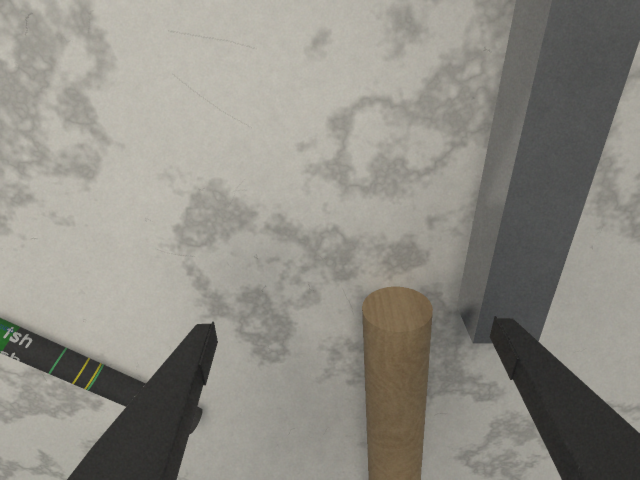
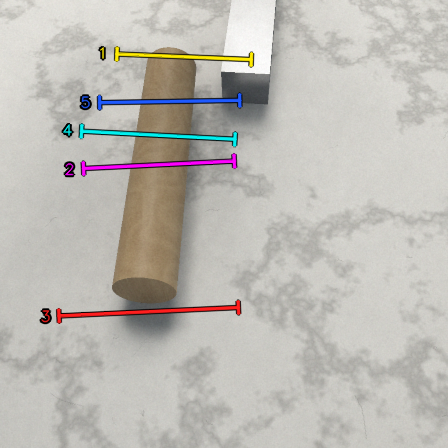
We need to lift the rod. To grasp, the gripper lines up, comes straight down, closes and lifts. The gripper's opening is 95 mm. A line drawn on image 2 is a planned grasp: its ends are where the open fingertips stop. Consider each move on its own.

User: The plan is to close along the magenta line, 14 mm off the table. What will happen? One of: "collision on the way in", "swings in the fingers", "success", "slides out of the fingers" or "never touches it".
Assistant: success

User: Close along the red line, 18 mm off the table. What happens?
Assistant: The fingers miss it, and close on air.

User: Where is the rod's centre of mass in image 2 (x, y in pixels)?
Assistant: (159, 164)

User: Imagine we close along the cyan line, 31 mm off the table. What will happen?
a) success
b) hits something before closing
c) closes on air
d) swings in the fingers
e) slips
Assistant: e

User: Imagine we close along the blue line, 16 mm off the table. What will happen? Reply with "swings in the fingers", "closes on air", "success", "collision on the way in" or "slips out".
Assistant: success
